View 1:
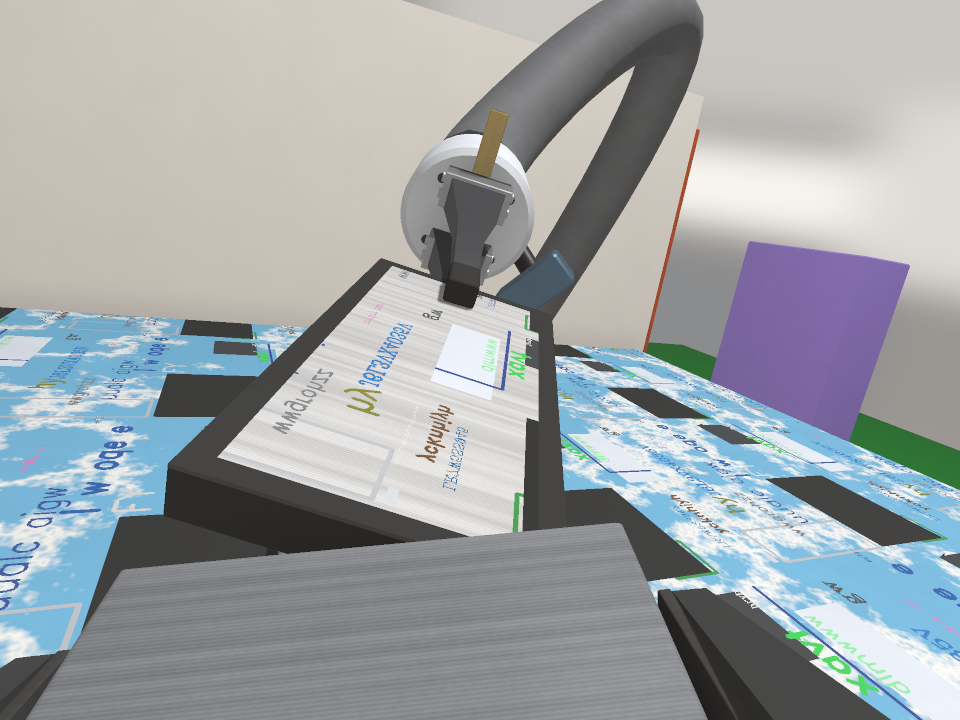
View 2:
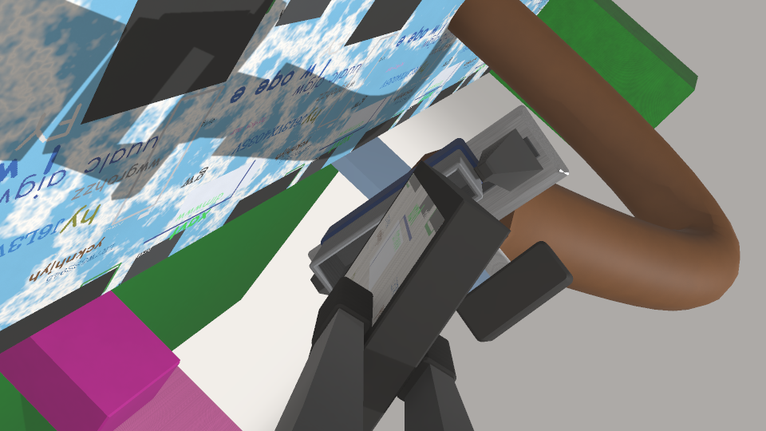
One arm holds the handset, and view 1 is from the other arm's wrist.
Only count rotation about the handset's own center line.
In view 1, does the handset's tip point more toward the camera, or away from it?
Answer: toward
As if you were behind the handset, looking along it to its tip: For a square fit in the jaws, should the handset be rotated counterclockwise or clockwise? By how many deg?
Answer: 0°
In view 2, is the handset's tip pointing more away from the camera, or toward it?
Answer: away
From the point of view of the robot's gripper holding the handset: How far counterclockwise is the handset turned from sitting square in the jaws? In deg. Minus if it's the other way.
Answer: 0
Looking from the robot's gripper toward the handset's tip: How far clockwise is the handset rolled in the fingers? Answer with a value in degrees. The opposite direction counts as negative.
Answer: 0
